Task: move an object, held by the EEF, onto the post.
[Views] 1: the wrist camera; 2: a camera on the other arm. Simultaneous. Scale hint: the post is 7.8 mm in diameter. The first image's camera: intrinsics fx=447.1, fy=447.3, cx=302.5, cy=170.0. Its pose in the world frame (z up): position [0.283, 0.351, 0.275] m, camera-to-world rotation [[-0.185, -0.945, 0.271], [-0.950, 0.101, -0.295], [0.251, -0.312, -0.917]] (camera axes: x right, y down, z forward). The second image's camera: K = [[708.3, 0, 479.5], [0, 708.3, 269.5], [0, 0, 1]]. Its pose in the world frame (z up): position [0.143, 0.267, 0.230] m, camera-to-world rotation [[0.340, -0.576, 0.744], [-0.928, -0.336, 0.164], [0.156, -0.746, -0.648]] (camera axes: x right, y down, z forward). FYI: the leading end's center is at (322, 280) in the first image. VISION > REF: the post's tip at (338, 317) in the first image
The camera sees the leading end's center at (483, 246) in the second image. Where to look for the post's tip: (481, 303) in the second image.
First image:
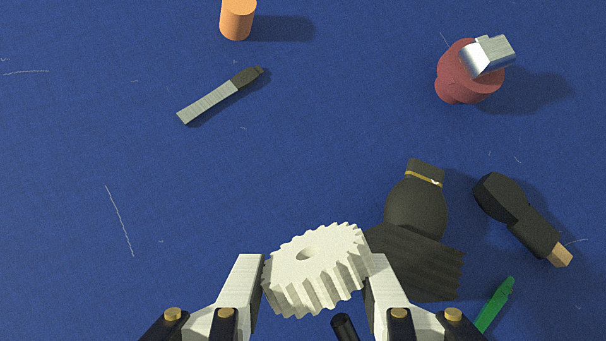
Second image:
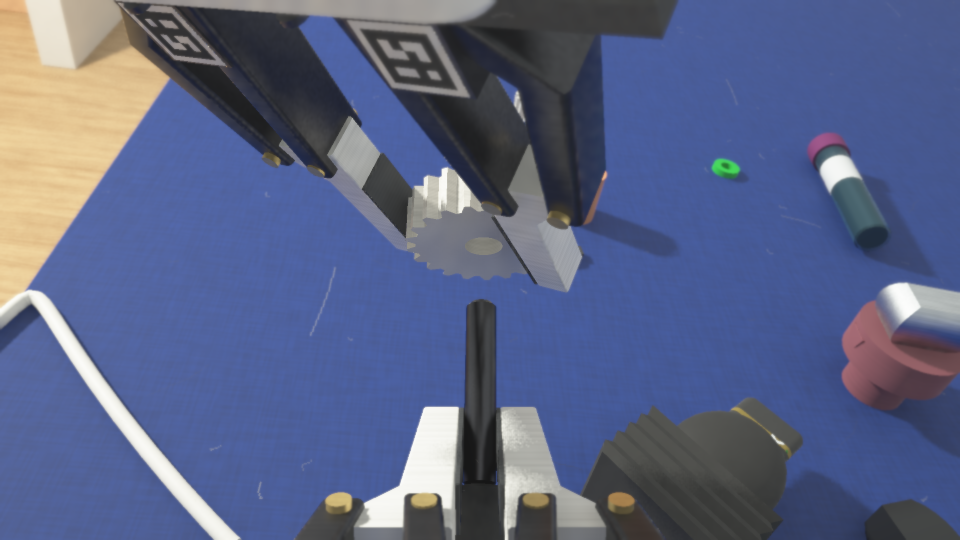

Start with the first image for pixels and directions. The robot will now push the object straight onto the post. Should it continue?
Yes. It's lined up and straight, so push it straight on.
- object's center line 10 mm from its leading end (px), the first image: (311, 258)
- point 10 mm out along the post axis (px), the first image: (327, 295)
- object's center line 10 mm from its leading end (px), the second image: (483, 214)
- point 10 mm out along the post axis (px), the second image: (481, 268)
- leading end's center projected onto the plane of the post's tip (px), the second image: (483, 302)
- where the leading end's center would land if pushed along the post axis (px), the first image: (339, 317)
